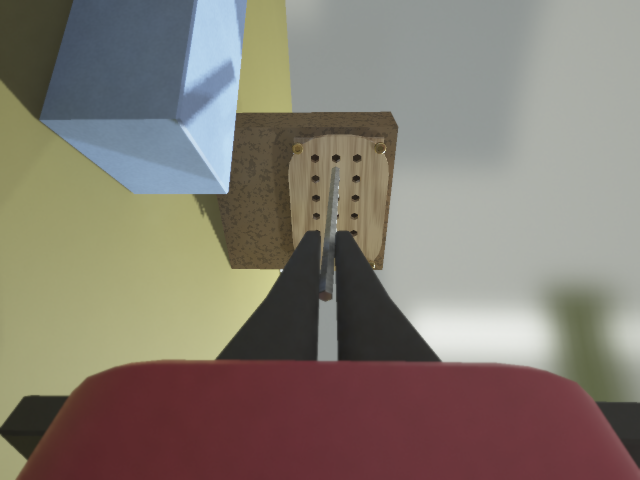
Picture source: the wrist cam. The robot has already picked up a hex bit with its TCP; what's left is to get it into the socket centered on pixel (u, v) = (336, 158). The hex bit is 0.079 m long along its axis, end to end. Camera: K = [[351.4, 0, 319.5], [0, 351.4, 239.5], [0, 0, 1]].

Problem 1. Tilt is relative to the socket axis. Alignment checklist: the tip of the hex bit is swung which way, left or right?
right
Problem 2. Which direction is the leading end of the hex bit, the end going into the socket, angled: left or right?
right
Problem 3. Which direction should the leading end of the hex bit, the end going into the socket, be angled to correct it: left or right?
left
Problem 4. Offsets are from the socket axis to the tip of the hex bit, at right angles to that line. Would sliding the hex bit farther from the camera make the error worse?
No
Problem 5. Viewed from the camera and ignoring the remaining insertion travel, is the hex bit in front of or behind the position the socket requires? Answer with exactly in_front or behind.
in_front
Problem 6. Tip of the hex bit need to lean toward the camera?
Yes
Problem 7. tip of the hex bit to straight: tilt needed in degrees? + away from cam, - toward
-2°
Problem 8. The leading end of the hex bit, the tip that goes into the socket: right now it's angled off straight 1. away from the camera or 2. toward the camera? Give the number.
1
